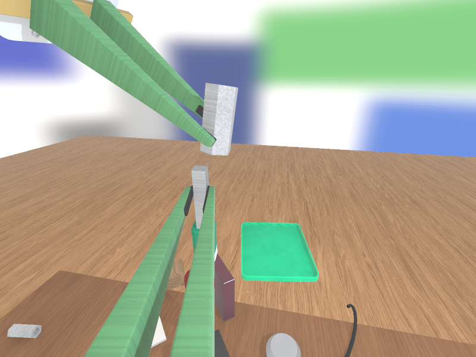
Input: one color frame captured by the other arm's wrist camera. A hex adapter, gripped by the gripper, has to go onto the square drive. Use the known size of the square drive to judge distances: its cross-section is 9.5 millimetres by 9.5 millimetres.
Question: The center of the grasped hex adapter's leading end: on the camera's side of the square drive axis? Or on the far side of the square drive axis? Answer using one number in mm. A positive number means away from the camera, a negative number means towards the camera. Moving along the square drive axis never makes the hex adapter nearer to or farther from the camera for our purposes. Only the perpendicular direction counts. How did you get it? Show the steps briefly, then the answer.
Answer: Leading end at [215, 151], square drive at [199, 168]
Gap along the axis ≈ 12.3 mm
Pushed straight on, it lands at [215, 168]
Its miss has a component of 1.4 px towards the camera
Scale that way ≈ 0.59 px/mm
Offset = 1.4 / 0.59 = 2.4 mm
Answer: -2.4
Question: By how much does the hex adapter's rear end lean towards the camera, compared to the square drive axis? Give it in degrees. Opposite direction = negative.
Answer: -4
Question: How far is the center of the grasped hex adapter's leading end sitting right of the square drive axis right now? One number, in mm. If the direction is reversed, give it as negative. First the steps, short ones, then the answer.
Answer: Leading end at [215, 151], square drive at [199, 168]
Gap along the axis ≈ 12.3 mm
Pushed straight on, it lands at [215, 168]
Its miss has a component of 16.2 px right
Scale that way ≈ 1.48 px/mm
Offset = 16.2 / 1.48 = 10.9 mm
Answer: 10.9
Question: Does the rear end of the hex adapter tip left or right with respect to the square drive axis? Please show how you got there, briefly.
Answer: Leading end at [215, 151]
30 mm back along its center line: [220, 103]
If it were straight, that would be at [213, 103]
The difference has a component of 7.1 px right
At about 1.66 px/mm, that's 7.1 / 1.66 = 4.3 mm
Its rear end leans asin(4.3 / 30) = 8° that way, so its leading end points left
Answer: Right
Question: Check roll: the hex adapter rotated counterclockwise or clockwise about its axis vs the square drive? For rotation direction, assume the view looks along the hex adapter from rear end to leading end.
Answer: Clockwise
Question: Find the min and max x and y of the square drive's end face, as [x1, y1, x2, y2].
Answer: [190, 165, 208, 171]
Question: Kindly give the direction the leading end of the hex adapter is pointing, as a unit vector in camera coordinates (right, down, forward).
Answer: [-0.14, 0.93, 0.35]
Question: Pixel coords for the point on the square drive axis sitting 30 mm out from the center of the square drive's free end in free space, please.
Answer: [196, 124]
